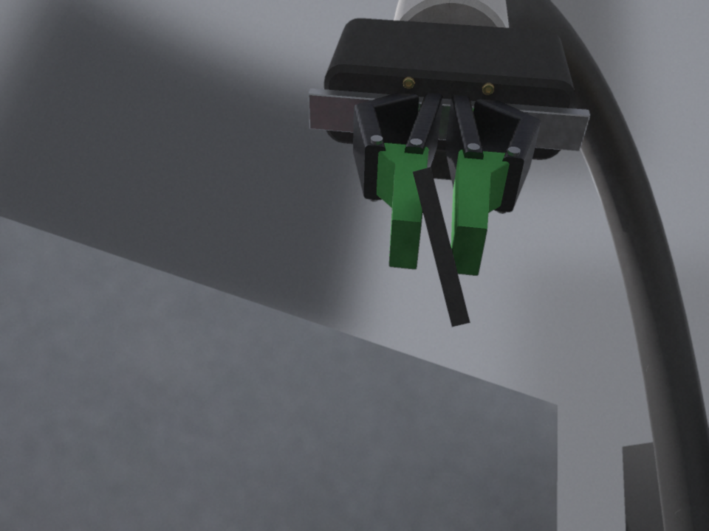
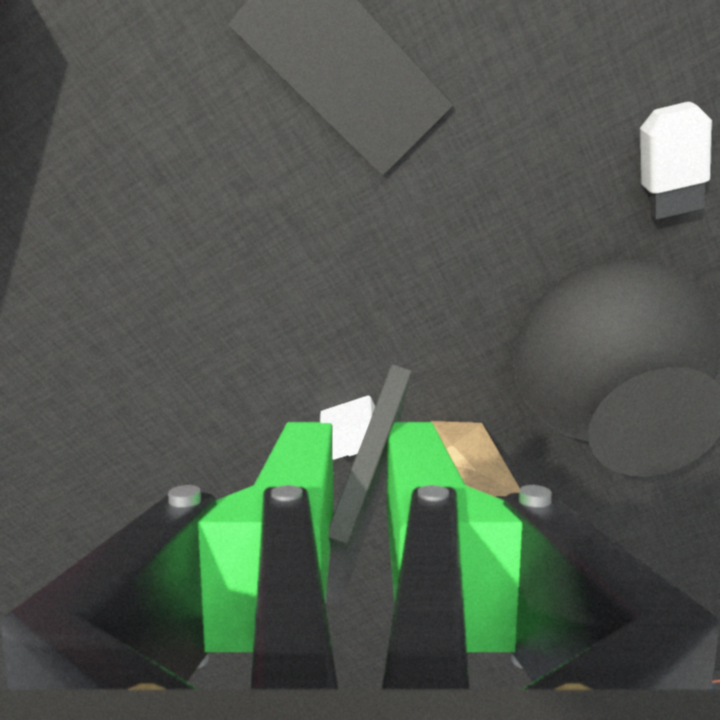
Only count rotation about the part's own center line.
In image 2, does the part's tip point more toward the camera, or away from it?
away
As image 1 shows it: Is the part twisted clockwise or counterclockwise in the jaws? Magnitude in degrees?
20 degrees counterclockwise
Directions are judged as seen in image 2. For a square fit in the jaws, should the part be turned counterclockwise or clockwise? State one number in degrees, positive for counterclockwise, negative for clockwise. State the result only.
20
